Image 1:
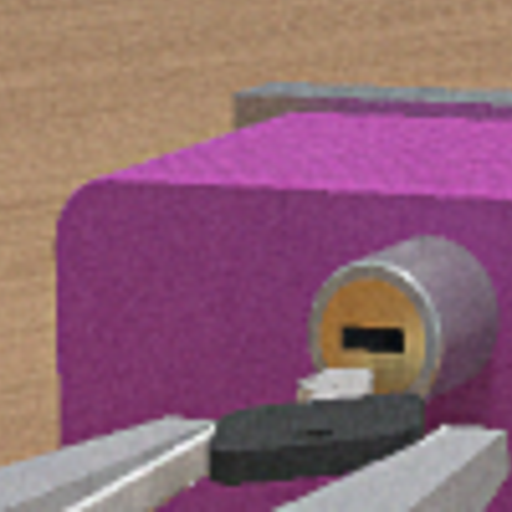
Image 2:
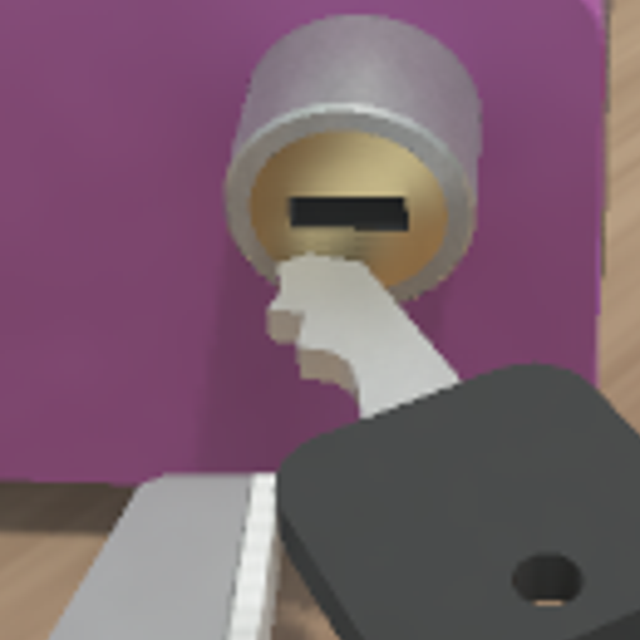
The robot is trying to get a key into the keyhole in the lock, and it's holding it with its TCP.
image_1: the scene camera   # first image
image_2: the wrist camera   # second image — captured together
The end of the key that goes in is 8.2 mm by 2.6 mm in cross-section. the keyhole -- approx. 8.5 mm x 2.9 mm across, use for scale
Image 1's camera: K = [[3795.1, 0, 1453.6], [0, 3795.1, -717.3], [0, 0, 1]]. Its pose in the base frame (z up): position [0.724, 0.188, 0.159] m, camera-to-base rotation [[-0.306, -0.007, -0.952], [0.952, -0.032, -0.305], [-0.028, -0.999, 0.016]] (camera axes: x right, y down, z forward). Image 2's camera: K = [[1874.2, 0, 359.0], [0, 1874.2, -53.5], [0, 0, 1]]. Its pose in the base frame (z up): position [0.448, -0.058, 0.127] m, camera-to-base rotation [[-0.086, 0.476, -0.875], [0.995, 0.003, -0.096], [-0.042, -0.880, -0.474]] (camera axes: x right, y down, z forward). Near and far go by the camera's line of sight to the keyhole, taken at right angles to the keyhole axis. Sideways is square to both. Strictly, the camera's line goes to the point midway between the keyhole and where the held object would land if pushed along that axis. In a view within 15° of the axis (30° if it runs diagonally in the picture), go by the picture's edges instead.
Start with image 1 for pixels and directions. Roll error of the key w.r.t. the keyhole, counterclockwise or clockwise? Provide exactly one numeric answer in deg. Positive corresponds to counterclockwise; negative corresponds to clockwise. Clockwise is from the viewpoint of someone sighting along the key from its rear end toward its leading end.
2
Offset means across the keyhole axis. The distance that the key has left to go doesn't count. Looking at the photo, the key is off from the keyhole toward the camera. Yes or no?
No
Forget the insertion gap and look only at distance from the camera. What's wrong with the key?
Too far from the camera.
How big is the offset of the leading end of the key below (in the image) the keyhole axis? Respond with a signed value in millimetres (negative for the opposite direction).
2.6
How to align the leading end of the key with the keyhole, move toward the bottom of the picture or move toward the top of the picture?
up
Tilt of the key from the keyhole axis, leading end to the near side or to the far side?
far side
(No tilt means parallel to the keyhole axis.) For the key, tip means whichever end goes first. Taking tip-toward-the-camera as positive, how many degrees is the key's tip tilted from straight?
-29 degrees
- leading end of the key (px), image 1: (338, 379)
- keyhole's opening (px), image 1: (372, 339)
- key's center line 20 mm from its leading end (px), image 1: (325, 418)
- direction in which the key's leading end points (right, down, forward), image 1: [-0.21, 0.07, 0.97]
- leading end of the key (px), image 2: (294, 273)
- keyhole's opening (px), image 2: (348, 213)
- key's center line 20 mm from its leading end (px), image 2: (419, 436)
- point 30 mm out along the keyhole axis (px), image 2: (300, 526)
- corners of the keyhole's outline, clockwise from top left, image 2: (287, 195), (407, 197), (408, 230), (290, 228)
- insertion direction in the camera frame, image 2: [0.09, -0.48, 0.88]
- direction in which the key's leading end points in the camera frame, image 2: [-0.43, -0.37, 0.83]
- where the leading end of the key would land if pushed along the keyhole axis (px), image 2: (296, 263)
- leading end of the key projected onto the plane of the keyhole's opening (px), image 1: (344, 377)
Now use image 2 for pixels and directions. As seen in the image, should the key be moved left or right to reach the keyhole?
Right
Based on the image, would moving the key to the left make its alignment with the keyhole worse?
Yes
